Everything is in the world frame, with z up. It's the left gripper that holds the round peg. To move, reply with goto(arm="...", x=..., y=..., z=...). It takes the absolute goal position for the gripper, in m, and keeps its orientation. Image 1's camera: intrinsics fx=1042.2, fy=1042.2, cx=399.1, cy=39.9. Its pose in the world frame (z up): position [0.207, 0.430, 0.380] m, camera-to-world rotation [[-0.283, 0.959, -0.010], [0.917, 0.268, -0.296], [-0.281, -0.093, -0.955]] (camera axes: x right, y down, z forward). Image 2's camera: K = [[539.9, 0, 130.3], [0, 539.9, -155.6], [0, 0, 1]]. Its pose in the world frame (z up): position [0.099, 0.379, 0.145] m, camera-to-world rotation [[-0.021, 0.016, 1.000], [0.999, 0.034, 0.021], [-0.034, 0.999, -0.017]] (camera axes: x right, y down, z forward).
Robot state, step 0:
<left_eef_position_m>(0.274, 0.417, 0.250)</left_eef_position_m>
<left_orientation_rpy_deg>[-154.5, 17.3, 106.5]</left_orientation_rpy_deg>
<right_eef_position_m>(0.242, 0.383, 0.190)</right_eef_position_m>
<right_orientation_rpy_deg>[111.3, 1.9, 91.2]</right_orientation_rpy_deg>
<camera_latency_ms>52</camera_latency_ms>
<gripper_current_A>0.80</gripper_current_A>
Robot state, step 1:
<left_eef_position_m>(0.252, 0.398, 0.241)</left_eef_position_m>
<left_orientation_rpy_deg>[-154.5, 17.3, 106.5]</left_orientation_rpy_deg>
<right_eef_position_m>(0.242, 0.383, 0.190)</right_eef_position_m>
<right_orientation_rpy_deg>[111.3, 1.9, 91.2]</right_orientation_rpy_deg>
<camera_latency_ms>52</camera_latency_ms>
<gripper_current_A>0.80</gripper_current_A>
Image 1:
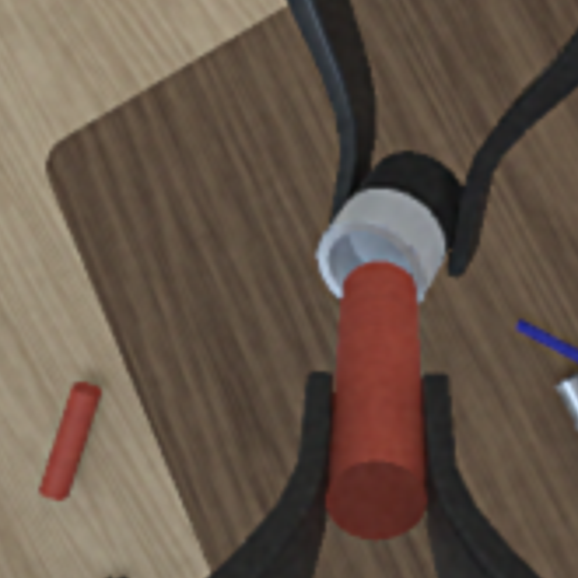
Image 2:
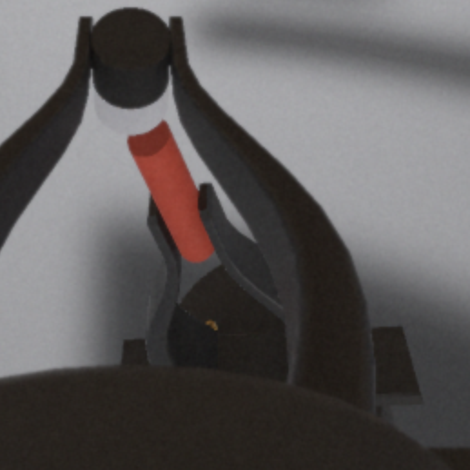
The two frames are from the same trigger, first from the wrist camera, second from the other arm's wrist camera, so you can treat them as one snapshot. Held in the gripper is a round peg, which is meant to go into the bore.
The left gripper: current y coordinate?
0.398 m
